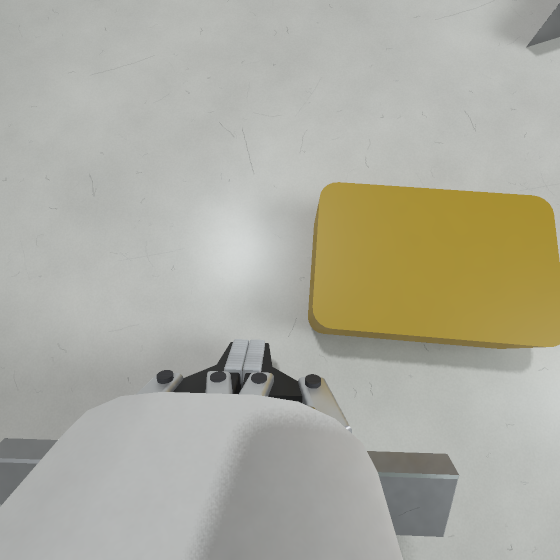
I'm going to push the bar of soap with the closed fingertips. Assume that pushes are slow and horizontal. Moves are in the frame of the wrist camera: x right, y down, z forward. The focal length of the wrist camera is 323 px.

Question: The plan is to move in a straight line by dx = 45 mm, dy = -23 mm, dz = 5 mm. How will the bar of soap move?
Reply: It slides along with almost no turn.
